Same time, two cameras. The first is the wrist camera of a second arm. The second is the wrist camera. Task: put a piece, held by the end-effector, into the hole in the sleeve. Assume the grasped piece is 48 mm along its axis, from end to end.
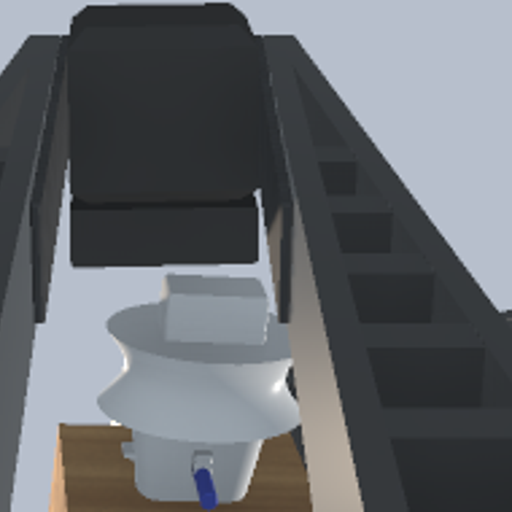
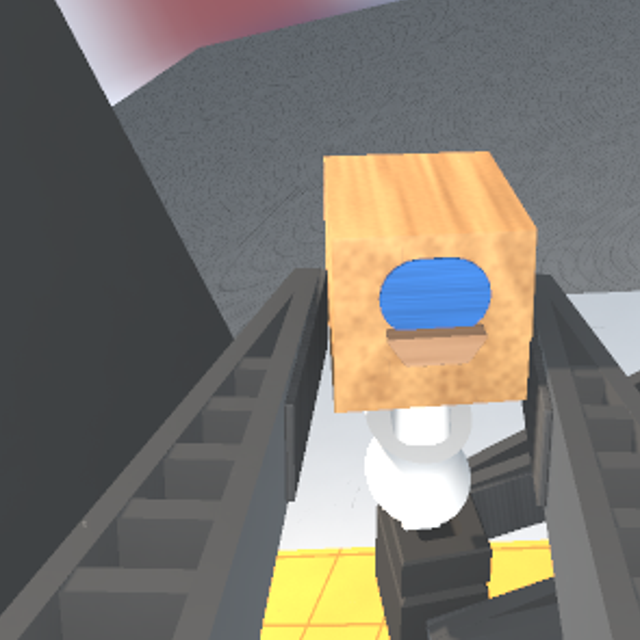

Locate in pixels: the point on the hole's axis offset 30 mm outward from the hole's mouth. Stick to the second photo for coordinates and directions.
(437, 342)
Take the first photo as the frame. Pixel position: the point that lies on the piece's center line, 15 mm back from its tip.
(200, 406)
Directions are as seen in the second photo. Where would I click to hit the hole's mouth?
(431, 504)
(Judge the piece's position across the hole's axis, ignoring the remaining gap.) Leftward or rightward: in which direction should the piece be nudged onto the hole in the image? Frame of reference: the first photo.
Leftward
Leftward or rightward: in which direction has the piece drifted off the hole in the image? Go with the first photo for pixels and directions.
Rightward
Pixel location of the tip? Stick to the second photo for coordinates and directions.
(417, 502)
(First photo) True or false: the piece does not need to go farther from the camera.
True
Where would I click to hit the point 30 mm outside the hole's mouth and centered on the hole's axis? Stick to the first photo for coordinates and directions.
(163, 486)
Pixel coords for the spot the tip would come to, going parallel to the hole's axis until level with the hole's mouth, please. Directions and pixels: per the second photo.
(415, 541)
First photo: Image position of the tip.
(216, 285)
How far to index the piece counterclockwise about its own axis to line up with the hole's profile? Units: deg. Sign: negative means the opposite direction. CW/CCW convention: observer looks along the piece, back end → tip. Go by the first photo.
+6
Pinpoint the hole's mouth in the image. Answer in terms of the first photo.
(162, 240)
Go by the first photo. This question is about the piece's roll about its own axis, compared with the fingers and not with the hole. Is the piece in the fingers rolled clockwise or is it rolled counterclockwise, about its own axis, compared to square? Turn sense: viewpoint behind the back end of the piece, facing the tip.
Counterclockwise
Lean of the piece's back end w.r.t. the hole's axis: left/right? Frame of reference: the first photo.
Left
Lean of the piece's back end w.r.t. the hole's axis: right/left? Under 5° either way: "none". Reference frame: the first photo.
Left
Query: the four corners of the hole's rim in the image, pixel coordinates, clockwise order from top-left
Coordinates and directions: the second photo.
(401, 477), (442, 470), (464, 534), (419, 542)
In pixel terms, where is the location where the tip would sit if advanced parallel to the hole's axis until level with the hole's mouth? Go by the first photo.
(216, 224)
